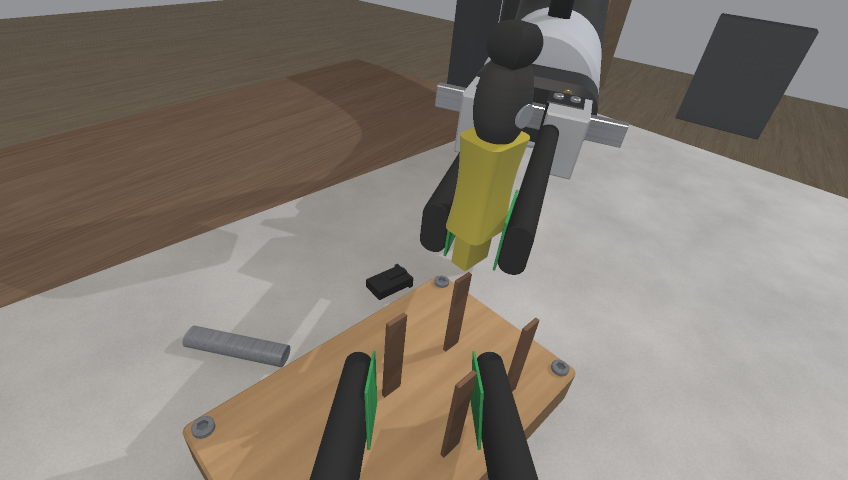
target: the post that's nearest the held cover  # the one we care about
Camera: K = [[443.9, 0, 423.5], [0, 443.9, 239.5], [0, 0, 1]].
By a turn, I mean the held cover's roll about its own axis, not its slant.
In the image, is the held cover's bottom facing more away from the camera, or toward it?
Away
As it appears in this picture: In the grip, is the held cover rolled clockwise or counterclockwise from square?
Clockwise
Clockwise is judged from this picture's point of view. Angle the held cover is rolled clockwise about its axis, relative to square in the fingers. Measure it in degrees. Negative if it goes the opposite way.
26
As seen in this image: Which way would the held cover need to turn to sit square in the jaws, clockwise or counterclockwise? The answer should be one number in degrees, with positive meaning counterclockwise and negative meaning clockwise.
26
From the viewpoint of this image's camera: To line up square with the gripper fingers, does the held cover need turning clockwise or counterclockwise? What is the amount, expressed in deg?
Counterclockwise, 26°
